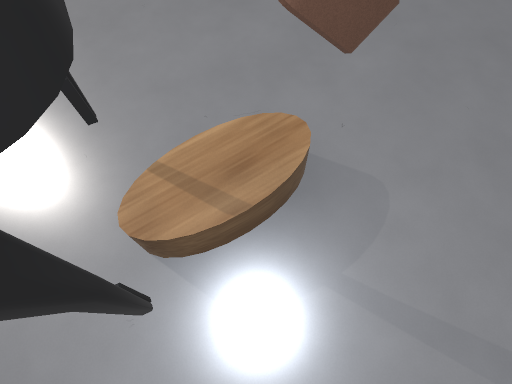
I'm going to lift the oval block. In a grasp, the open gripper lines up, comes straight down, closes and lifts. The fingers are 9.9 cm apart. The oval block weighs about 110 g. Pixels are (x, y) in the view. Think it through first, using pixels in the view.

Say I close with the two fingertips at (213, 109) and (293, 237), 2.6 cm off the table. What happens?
Way in: clear.
The fingers overlap it by 0.7 cm from their tips.
Width at the pads: 5.5 cm
Once gripped, the pads press on it about 5° from head-on.
Weight: about 110 g
Center of mass: (223, 184), 1.7 cm horizontally from the middle of where it's gripped
The pads can hold that.
Answer: It's held firmly, and lifts cleanly.
